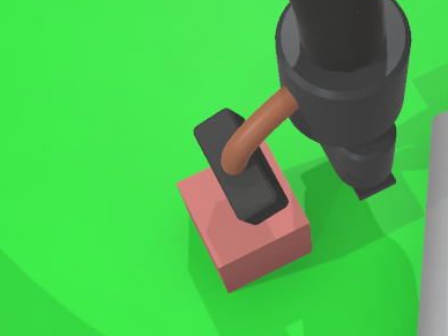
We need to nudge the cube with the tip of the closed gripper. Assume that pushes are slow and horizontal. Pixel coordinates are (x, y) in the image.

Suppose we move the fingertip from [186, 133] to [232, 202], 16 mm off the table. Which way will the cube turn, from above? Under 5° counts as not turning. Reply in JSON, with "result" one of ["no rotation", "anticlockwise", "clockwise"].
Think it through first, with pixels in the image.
In the image, it goes mostly down.
The center of mass is at [246, 218]. Projected to the push's height, it's at [248, 225].
The push's line passes through the center of mass.
Pushing down, through the center of mass, slides it with almost no turn.
Answer: {"result": "no rotation"}
